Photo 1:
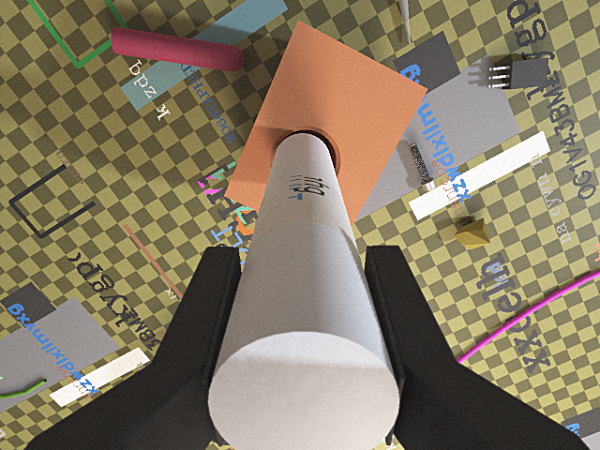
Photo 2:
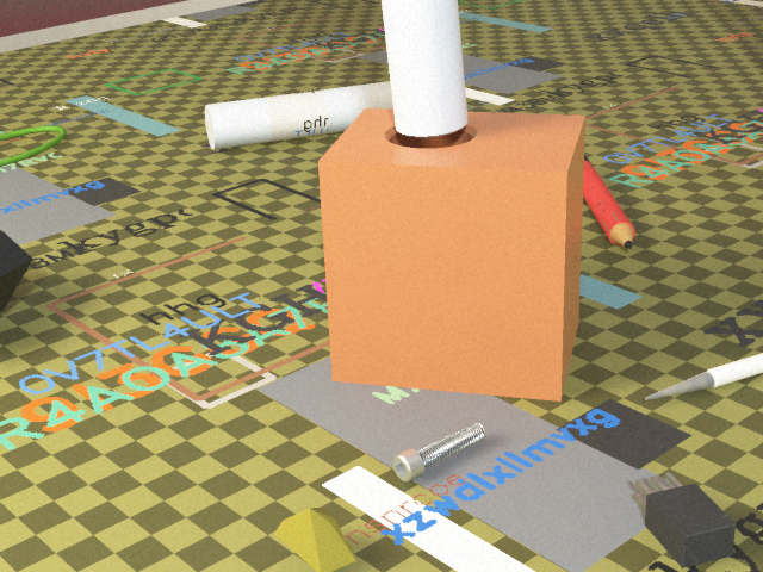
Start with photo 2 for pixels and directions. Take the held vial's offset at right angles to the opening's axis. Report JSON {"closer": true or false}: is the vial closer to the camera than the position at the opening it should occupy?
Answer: {"closer": false}
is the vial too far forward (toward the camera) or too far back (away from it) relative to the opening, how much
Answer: too far back, 1.5 mm
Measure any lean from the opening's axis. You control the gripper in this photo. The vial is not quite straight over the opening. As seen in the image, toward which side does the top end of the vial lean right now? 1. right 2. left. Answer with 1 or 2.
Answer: 2
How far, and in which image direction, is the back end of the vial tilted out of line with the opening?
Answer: 4° to the left
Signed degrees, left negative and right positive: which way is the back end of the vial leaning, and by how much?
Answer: -4°
